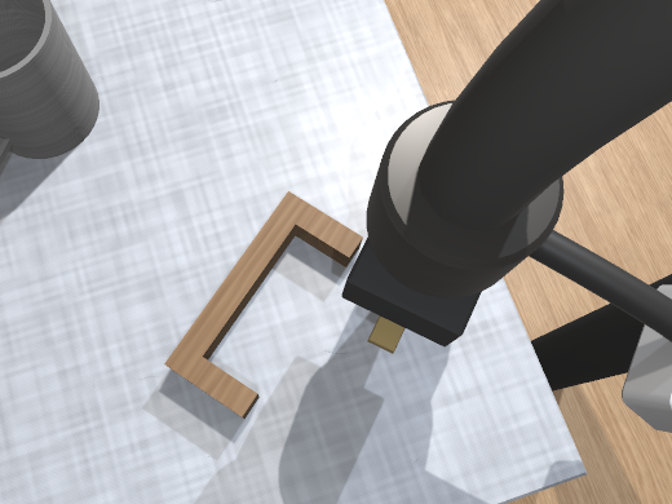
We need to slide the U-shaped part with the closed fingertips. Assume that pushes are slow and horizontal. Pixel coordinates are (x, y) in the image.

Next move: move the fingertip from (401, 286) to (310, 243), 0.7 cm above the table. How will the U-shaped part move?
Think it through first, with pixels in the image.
In the image, it goes mostly left.
The center of mass is at (254, 295).
The push's line passes above the center of mass.
Pushing left, above the center of mass, turns it counterclockwise.
Answer: It slides, and turns counterclockwise by about 15° (seen from above).
